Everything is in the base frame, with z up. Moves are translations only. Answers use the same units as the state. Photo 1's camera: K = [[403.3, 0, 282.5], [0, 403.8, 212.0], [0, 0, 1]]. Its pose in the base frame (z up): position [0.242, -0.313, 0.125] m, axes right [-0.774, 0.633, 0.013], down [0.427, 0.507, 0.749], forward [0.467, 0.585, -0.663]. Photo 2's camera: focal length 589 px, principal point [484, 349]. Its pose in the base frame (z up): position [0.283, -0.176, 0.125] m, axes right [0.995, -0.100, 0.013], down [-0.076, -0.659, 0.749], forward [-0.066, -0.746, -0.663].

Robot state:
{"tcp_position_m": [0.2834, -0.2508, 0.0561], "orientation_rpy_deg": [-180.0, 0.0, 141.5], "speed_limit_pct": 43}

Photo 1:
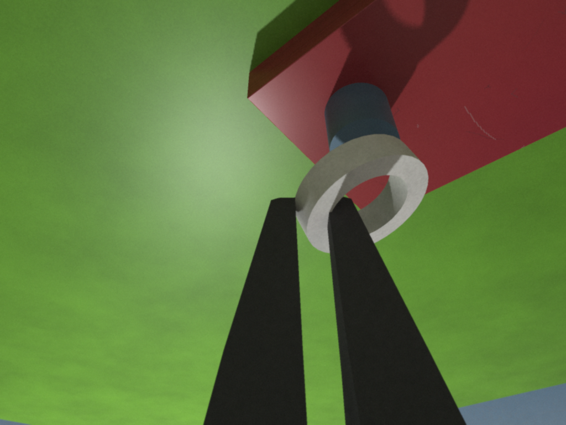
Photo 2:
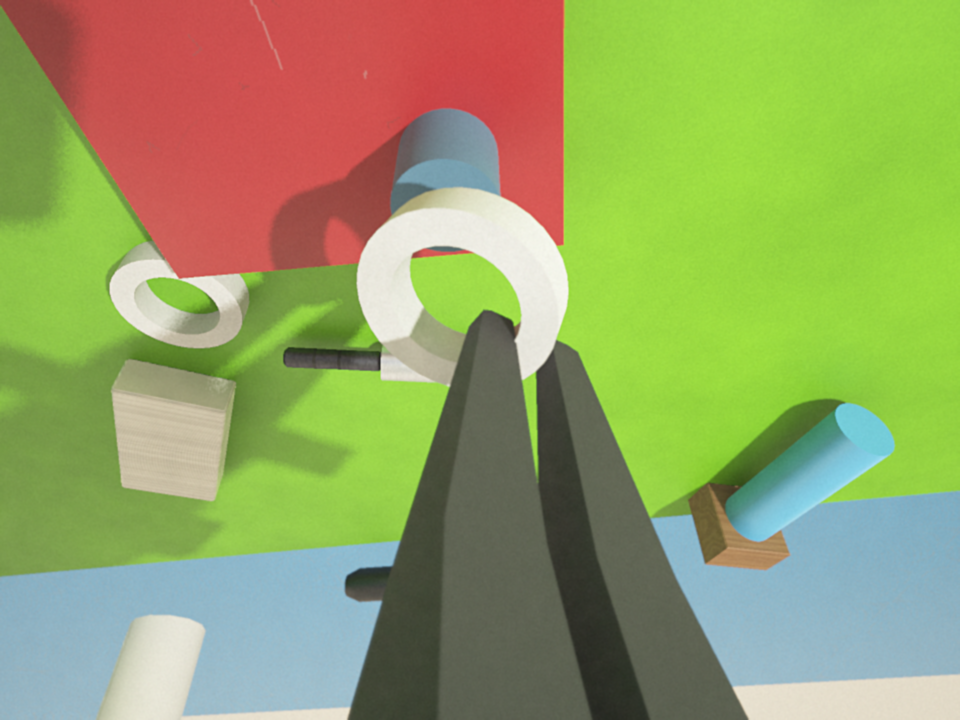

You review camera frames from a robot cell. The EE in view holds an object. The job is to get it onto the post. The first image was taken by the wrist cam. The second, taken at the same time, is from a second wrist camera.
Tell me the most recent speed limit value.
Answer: 43%

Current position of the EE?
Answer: [0.2834, -0.2508, 0.0561]

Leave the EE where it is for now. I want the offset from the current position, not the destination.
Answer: [0.0000, 0.0000, 0.0000]
